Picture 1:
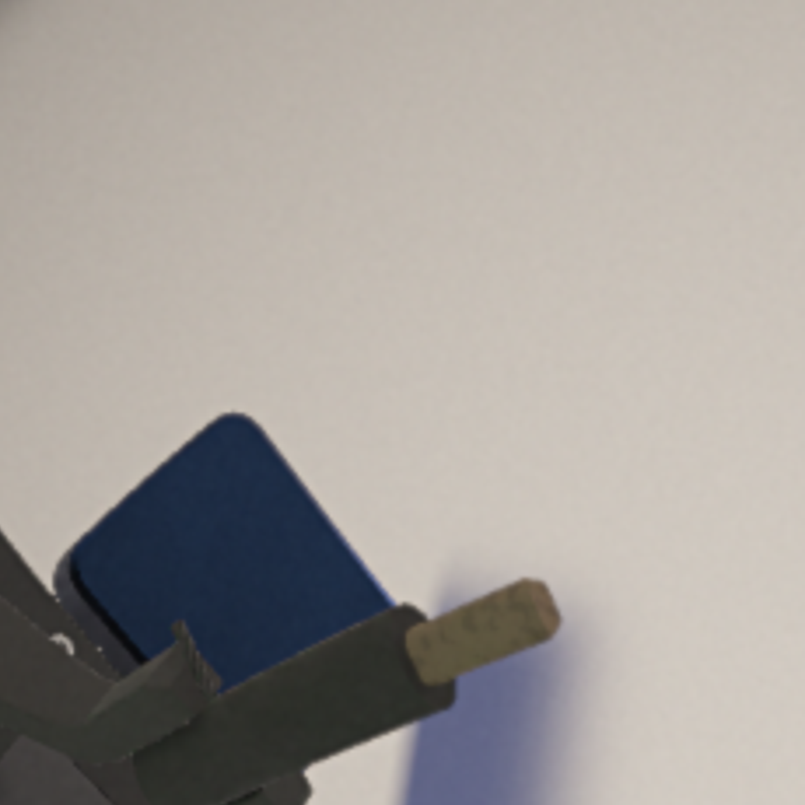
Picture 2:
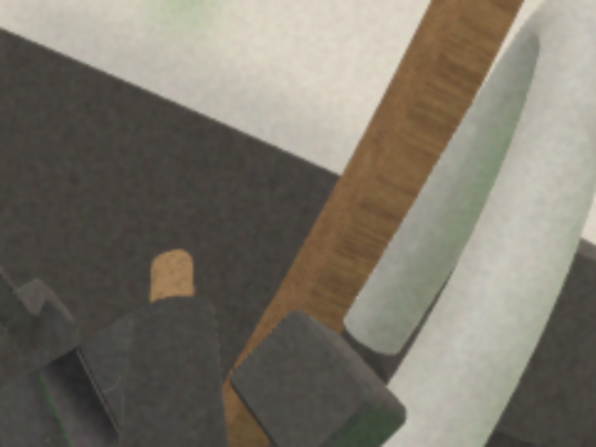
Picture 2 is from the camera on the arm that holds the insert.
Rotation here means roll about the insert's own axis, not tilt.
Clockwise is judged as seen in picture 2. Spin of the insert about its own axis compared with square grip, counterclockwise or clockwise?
counterclockwise
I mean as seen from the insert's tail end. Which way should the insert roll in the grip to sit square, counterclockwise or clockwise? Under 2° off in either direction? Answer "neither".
clockwise
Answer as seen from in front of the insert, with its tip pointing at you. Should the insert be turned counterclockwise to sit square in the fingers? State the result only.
yes
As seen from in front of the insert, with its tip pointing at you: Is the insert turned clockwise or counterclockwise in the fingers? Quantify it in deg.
17° clockwise
